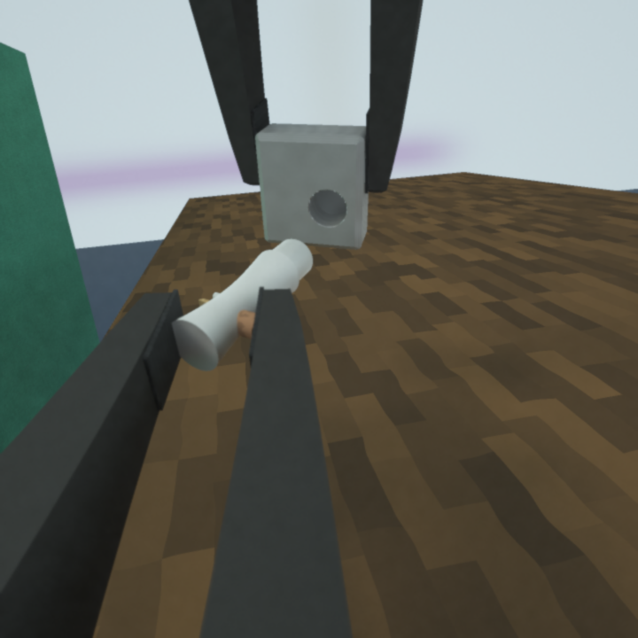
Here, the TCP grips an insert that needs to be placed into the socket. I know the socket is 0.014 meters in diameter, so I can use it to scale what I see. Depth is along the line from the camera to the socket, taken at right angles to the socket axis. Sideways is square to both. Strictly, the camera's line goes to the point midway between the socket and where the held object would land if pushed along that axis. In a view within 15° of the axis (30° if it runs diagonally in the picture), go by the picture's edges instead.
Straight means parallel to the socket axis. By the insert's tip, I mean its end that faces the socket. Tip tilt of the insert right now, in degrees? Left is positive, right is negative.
-12.1°
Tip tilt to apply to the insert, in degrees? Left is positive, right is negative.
+12.1°
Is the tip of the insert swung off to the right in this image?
Yes.
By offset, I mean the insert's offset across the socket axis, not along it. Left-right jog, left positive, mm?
-1 mm
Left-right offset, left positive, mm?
1 mm
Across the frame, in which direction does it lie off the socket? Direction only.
left
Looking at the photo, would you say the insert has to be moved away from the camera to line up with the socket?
No
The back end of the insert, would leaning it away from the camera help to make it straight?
No
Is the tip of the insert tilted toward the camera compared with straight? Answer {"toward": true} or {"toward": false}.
{"toward": true}
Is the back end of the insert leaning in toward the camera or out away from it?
away
